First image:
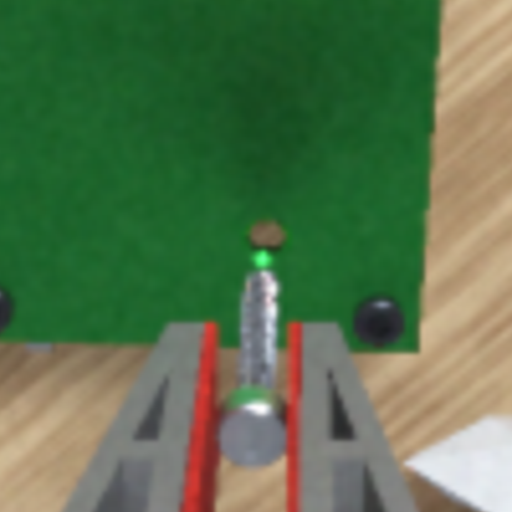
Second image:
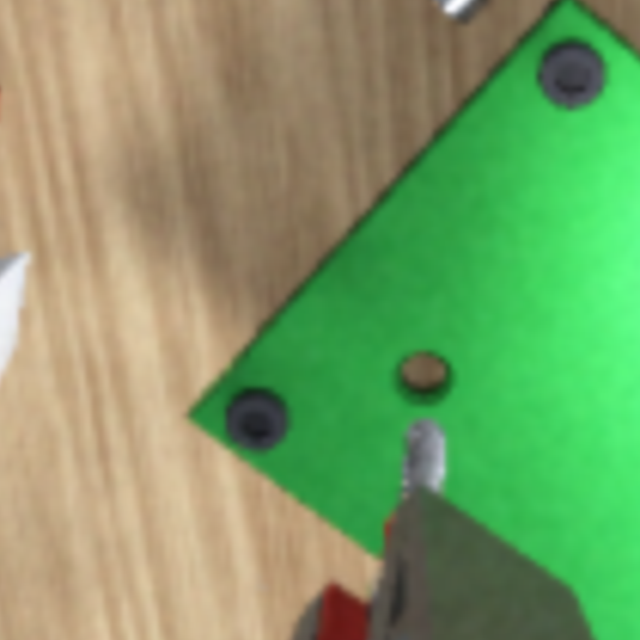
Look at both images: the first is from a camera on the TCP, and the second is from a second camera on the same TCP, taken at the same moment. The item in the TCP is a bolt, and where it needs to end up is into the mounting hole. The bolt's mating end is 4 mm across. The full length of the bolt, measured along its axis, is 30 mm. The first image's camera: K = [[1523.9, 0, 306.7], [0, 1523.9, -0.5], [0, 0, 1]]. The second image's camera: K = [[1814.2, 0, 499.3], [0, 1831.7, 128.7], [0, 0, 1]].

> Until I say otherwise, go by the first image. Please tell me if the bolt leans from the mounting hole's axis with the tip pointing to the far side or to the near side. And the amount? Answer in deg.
0.0°
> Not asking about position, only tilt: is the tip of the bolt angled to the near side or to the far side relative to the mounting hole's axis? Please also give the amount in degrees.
0.0°
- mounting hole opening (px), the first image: (266, 241)
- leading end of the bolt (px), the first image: (261, 283)
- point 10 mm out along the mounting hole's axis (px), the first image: (264, 282)
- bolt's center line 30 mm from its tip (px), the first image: (252, 437)
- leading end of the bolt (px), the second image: (425, 434)
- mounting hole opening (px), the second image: (423, 379)
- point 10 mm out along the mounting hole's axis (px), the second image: (419, 426)
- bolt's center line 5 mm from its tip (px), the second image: (423, 460)
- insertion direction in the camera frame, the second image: [0.00, -0.34, 0.94]
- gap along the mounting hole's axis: 11.4 mm
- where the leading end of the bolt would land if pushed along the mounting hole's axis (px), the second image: (429, 380)
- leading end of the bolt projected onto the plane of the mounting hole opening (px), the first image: (264, 237)
